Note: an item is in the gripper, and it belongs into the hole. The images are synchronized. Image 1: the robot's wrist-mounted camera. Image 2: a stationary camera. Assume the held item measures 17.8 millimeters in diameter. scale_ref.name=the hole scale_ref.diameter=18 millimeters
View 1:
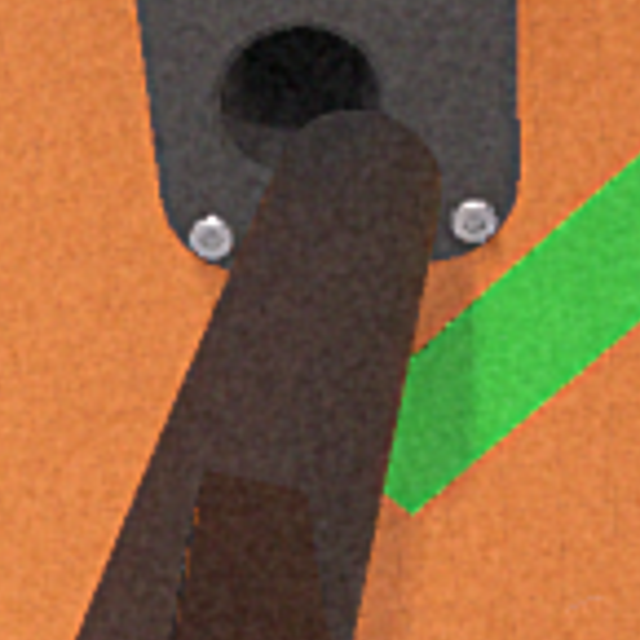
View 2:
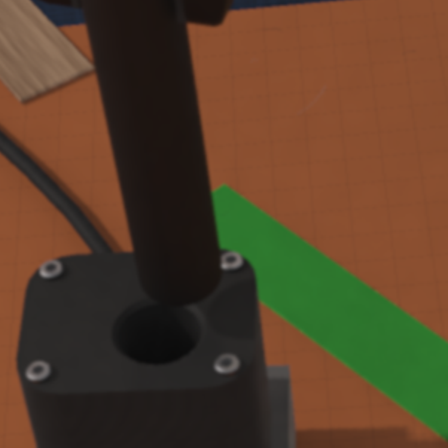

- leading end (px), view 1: x=358, y=187
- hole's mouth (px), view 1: x=301, y=106
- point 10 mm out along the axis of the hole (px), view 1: x=300, y=138
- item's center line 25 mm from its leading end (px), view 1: x=324, y=295
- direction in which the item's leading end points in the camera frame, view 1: [0.12, -0.63, 0.77]
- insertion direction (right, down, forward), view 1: [-0.03, -0.62, 0.78]
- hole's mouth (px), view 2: x=158, y=330
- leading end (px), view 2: x=180, y=271
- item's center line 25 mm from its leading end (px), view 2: x=167, y=197
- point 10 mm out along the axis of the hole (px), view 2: x=153, y=297
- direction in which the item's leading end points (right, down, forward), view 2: [0.10, 0.55, 0.83]
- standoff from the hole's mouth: 11.2 mm
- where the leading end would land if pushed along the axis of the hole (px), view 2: x=186, y=309
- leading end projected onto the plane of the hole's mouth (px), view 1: x=356, y=149
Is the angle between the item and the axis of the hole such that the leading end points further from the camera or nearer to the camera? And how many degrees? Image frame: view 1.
1 deg nearer
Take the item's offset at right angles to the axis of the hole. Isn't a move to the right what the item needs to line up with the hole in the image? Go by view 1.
No
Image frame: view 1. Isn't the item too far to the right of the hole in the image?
Yes
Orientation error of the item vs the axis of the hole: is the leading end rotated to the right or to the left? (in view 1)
right
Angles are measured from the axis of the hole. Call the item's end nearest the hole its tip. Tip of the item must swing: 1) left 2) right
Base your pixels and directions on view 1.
1
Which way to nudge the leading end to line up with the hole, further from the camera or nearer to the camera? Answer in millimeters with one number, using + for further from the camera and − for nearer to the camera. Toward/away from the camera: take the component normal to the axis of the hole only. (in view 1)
-5.3
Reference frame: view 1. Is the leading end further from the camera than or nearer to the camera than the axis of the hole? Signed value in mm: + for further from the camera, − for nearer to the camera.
5.3
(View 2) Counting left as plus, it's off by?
-6.5 mm
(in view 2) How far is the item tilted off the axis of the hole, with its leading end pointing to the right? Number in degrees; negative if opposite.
1
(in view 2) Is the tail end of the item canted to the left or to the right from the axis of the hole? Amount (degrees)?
1 deg left
